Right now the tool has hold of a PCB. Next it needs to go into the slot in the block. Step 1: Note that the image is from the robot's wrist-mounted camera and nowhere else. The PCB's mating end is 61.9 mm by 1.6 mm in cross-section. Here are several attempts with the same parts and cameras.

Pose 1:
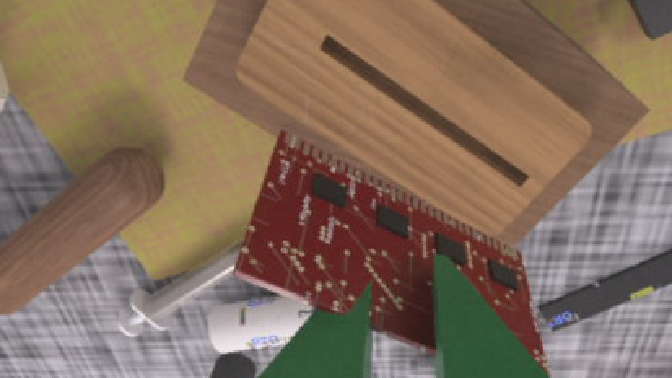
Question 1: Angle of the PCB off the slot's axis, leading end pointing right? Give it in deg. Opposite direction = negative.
0.9
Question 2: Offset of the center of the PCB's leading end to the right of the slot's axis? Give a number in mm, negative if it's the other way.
-7

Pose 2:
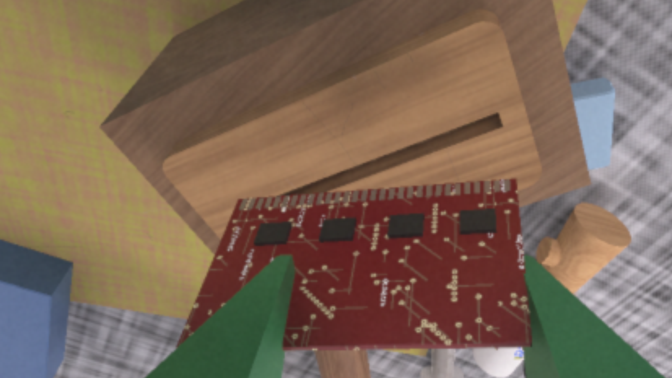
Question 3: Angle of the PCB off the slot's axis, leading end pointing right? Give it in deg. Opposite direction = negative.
3.8
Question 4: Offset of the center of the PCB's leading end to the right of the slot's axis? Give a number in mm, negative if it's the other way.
1

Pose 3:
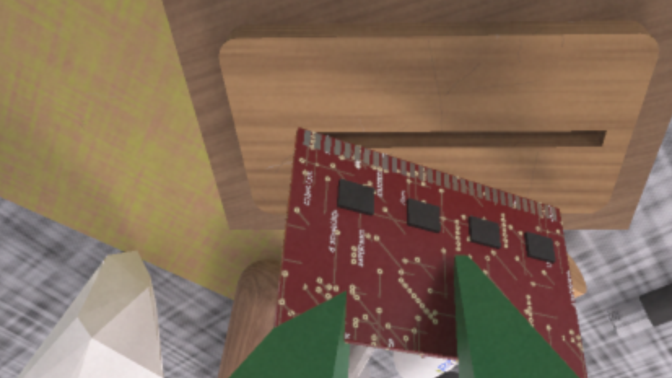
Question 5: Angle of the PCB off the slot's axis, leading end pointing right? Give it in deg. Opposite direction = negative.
2.4
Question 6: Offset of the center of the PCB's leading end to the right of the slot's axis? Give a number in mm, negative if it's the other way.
-4

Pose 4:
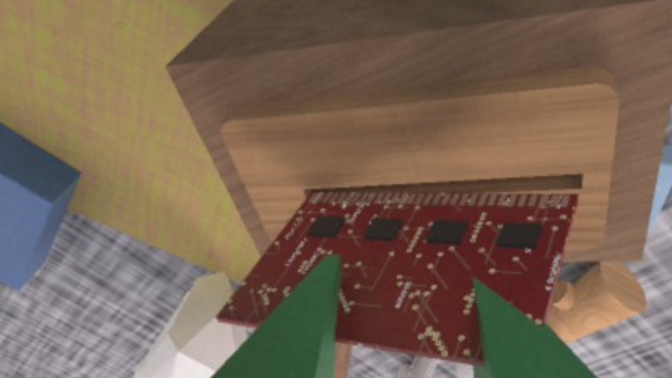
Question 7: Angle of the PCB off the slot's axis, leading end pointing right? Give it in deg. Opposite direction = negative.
11.9
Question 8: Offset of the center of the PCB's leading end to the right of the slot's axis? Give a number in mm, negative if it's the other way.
-1

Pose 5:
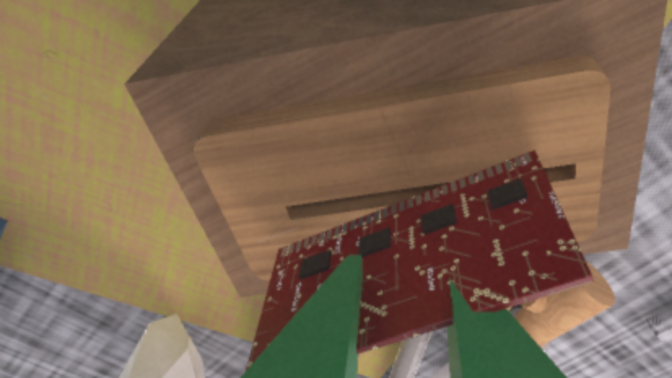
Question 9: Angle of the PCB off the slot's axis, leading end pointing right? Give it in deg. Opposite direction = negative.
-1.0
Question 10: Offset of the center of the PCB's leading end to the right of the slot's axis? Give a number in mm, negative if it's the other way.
-6

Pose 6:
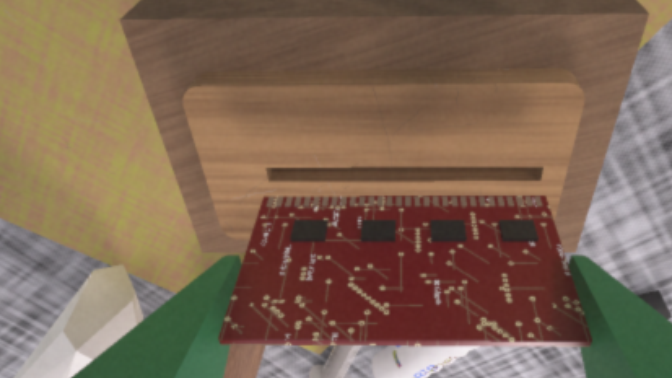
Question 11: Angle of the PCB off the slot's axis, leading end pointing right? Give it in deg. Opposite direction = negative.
0.0
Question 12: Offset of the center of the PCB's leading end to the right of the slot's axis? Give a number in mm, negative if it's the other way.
0

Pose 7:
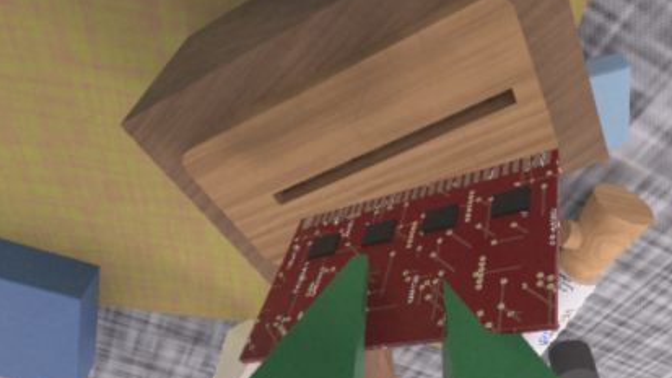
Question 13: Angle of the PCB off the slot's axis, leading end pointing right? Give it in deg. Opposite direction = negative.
10.9
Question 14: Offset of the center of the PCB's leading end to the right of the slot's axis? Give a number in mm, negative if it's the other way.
7
